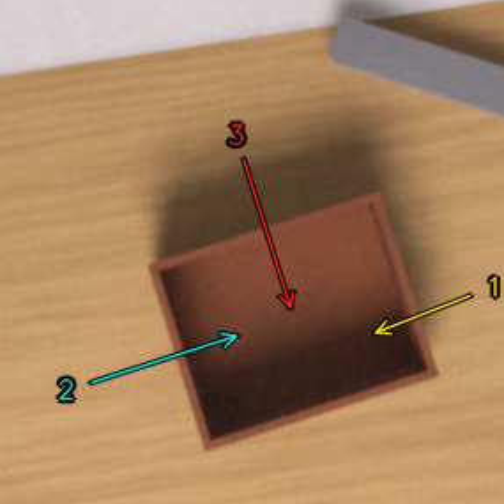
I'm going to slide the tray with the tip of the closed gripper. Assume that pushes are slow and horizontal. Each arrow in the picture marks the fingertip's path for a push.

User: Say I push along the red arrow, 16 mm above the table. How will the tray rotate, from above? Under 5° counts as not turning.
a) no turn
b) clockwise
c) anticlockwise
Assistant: a
